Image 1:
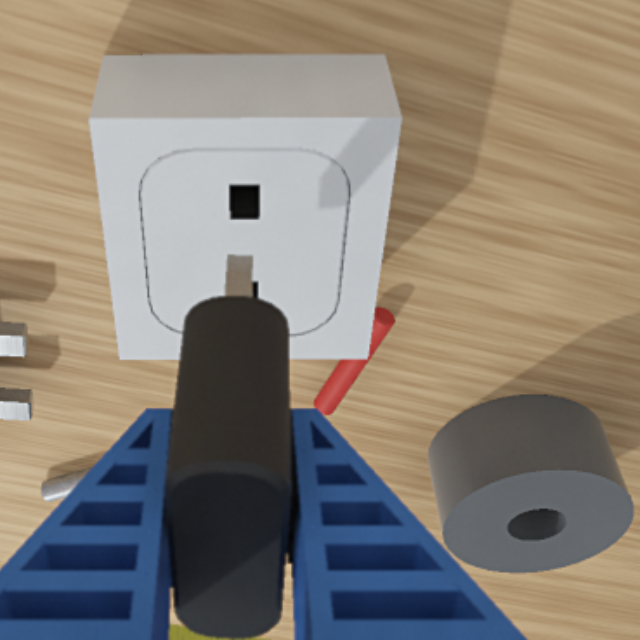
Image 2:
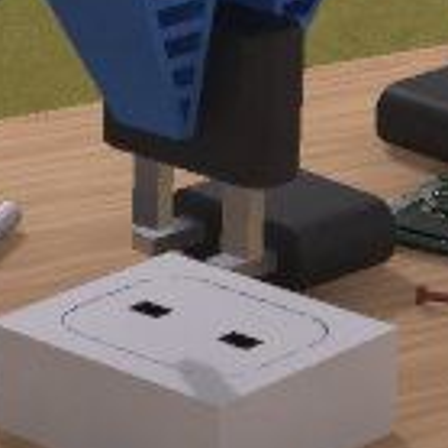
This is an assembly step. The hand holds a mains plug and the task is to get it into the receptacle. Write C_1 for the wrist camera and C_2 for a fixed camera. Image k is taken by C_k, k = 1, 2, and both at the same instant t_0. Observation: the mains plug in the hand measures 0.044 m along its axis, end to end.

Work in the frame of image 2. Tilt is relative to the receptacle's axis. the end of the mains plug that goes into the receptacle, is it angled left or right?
left

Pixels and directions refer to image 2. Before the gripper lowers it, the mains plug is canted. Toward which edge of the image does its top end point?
Right

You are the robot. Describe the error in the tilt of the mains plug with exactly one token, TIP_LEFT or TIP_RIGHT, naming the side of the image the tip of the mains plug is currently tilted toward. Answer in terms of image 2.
TIP_LEFT

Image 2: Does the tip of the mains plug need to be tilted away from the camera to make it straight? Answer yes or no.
yes

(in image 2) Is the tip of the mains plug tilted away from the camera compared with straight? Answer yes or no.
no

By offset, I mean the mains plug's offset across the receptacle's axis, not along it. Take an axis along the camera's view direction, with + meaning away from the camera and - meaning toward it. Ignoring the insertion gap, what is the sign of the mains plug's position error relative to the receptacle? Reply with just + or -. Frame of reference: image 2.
+

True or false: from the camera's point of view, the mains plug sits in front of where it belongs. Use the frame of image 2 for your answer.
False

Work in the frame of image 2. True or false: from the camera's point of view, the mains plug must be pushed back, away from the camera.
False
